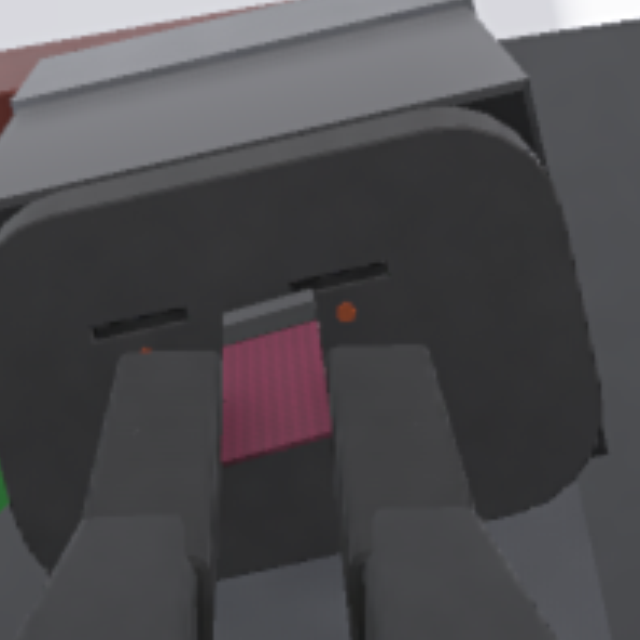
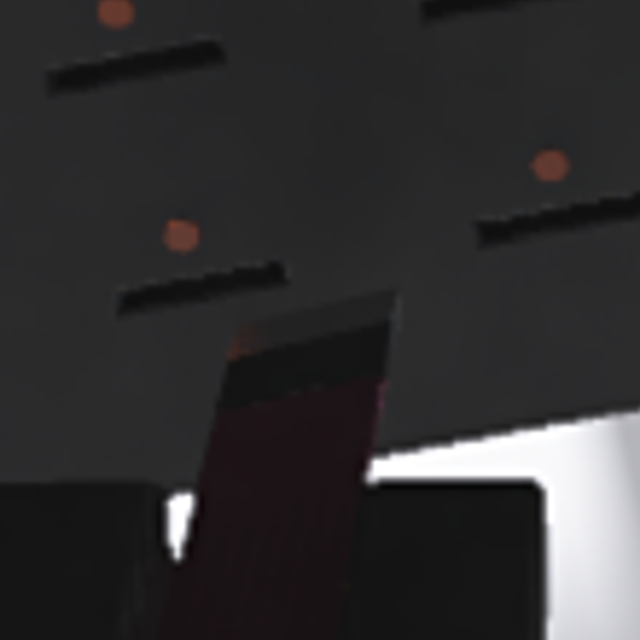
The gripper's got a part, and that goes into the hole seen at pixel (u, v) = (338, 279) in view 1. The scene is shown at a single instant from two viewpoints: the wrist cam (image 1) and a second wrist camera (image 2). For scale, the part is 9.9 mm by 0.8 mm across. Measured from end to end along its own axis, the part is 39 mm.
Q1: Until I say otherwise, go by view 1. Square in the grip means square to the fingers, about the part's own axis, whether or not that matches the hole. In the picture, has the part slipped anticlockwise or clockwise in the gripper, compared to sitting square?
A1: anticlockwise
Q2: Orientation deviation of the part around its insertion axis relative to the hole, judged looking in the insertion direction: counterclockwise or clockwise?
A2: counterclockwise
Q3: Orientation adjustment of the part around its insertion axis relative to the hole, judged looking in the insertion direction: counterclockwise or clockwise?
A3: clockwise
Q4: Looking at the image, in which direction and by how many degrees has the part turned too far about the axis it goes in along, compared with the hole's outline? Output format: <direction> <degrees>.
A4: counterclockwise 3
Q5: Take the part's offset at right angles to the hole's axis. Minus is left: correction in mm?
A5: 7.9 mm
